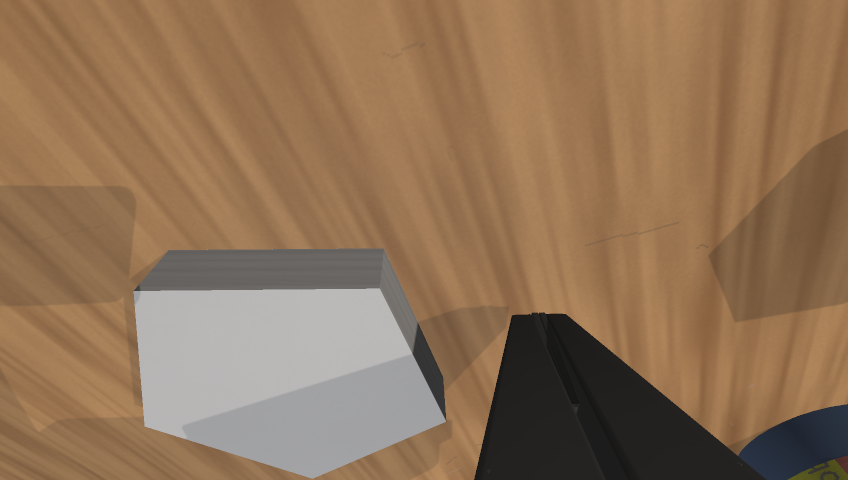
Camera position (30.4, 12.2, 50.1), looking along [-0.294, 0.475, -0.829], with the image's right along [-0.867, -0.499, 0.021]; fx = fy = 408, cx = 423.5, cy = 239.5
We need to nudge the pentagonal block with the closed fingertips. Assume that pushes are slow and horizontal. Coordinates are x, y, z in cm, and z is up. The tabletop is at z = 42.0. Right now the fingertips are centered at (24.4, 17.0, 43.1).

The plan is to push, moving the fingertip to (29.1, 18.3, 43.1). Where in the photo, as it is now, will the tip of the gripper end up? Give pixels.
(333, 287)

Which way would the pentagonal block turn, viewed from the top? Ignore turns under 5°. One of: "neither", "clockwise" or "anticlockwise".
anticlockwise

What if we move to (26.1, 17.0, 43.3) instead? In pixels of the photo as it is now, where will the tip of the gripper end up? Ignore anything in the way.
(477, 304)

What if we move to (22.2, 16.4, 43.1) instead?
(619, 337)
